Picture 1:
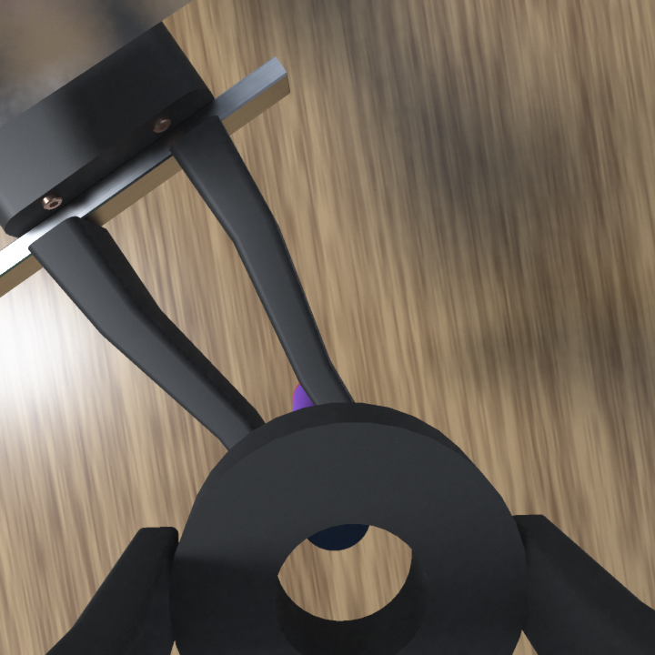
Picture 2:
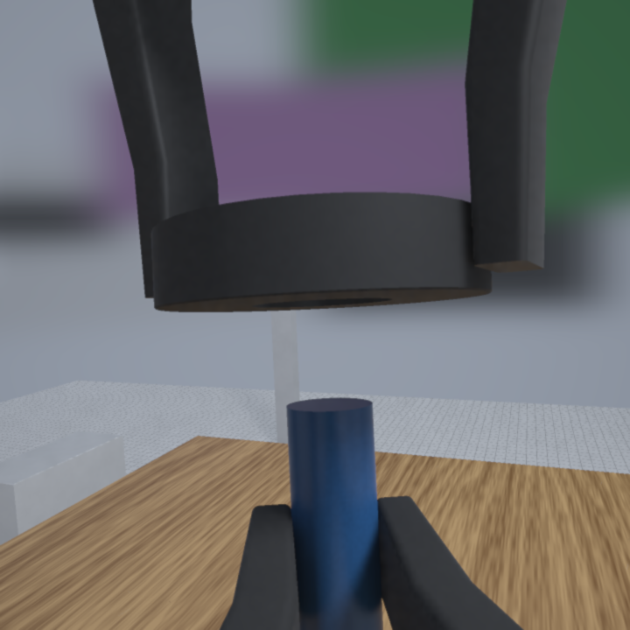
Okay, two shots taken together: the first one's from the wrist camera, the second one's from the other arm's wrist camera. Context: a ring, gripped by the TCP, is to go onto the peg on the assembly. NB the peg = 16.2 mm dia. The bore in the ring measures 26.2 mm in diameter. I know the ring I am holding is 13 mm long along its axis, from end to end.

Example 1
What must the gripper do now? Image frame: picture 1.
It's lined up and straight, so push it straight on.

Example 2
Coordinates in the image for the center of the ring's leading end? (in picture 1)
(343, 557)

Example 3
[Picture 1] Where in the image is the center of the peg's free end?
(335, 516)

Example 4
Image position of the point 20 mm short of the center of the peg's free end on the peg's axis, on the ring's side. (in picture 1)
(342, 561)

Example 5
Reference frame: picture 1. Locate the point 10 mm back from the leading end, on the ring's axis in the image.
(349, 586)

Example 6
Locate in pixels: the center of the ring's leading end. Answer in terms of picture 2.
(321, 303)

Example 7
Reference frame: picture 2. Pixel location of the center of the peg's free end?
(329, 404)

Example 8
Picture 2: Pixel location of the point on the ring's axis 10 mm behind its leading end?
(319, 250)

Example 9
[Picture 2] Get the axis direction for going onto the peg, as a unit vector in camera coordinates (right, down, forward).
[0.05, 1.00, -0.01]

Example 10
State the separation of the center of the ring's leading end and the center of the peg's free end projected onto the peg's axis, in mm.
19

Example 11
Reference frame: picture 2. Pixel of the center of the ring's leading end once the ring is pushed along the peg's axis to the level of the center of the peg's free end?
(326, 404)

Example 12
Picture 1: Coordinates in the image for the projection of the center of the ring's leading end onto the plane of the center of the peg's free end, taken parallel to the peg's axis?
(336, 514)

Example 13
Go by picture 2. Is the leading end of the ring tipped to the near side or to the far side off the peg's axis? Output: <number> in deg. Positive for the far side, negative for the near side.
-1

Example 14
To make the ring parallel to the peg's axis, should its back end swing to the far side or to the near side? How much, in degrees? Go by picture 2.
1° to the near side
